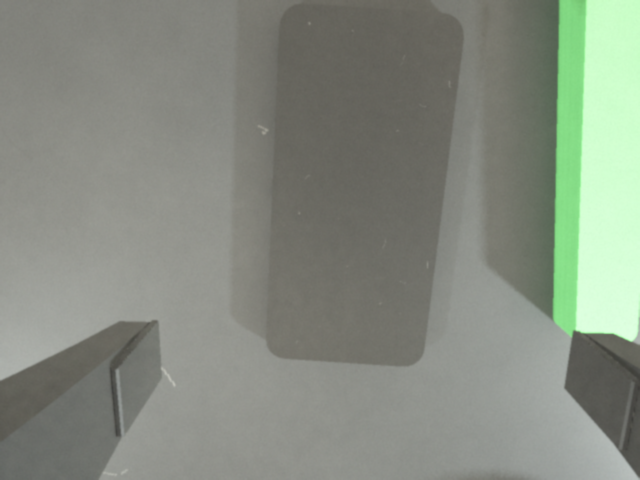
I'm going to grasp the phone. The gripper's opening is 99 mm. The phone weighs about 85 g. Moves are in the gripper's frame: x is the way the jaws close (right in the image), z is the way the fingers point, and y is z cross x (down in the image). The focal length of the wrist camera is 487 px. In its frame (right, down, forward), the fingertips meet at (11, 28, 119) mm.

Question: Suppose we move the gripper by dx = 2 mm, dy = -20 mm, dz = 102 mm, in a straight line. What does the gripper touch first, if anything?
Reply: Nothing
